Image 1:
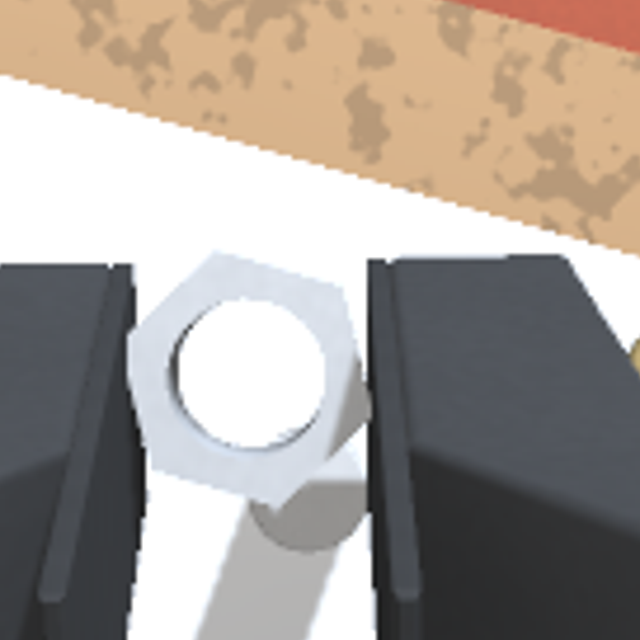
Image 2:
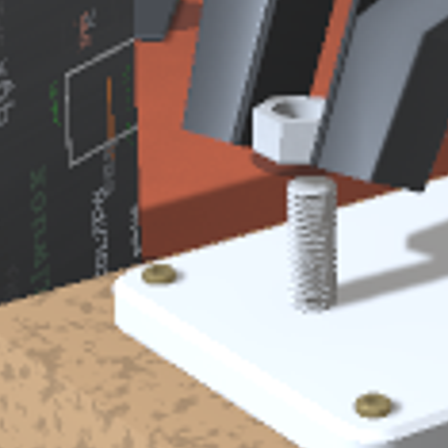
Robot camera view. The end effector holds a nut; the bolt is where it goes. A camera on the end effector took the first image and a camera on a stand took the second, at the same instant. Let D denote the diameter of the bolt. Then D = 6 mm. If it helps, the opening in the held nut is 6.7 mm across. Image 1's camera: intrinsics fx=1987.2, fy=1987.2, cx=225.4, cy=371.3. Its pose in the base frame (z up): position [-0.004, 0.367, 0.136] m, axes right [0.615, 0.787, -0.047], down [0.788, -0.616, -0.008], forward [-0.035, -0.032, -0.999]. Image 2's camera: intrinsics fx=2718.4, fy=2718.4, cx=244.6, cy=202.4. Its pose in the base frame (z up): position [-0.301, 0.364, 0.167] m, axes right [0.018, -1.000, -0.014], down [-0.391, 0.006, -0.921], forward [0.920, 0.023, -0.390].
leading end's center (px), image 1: (252, 372)
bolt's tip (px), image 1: (308, 492)
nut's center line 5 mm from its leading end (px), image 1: (246, 379)
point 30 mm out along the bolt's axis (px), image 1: (304, 540)
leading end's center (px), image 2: (299, 151)
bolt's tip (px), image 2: (312, 184)
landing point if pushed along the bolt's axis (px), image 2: (299, 203)
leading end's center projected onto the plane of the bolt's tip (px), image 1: (256, 373)
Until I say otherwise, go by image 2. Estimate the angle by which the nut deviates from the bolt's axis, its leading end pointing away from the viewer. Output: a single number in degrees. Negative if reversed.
-2
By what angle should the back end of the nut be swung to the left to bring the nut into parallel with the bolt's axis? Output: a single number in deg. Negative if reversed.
+3
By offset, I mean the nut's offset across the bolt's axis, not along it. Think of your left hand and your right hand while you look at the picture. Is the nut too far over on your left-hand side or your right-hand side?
It's too far over on the left-hand side.
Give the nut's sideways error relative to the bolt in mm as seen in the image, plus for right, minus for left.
-2 mm
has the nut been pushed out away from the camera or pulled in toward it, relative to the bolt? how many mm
pulled in toward the camera, 6 mm
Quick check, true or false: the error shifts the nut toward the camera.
True
